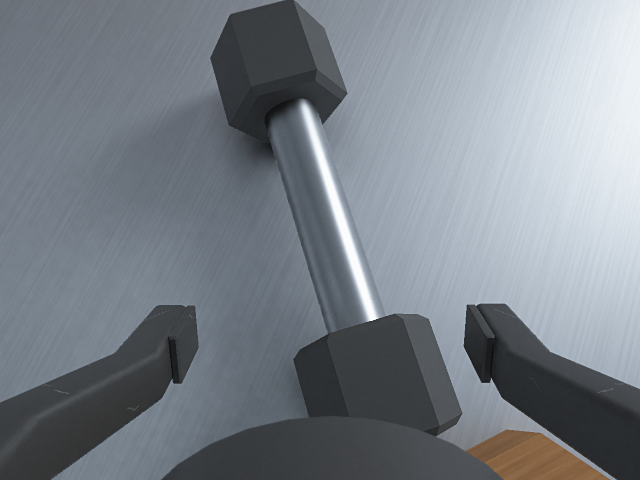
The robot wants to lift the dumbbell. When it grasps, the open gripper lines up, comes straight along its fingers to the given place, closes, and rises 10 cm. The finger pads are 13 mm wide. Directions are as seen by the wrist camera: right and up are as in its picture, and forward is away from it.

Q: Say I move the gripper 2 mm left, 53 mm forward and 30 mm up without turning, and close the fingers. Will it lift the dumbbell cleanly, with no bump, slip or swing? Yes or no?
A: No

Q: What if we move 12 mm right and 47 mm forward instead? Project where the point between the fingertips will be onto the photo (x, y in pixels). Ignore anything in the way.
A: [359, 305]

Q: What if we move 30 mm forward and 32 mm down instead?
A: [328, 407]

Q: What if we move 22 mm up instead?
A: [330, 247]

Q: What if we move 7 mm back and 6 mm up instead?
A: [332, 306]

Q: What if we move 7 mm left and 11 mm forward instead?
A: [305, 321]

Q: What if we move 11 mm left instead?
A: [290, 325]
